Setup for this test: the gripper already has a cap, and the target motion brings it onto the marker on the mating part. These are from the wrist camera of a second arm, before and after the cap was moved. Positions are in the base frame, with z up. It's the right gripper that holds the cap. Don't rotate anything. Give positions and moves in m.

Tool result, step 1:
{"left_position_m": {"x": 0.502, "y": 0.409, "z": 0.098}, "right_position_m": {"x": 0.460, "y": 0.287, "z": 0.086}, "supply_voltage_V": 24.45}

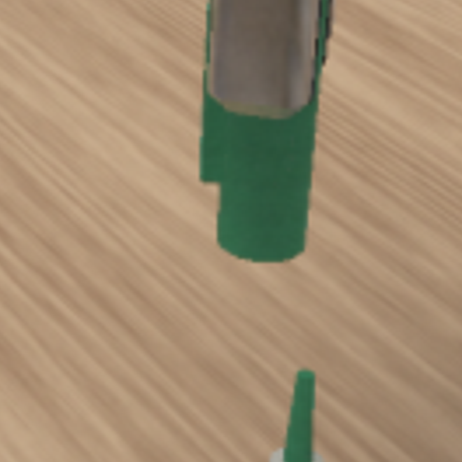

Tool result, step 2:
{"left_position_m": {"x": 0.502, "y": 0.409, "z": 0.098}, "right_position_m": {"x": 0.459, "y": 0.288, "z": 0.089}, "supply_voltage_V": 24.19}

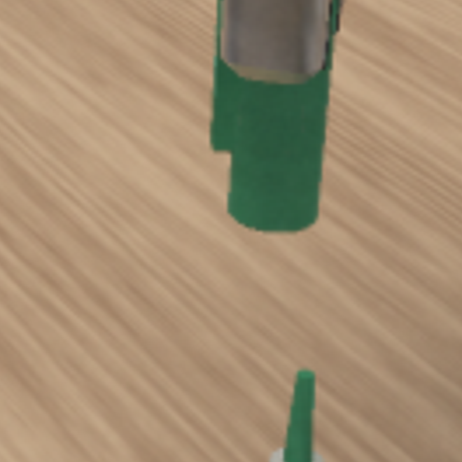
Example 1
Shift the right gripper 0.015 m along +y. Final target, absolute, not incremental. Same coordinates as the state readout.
{"x": 0.459, "y": 0.303, "z": 0.089}

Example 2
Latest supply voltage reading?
24.19 V
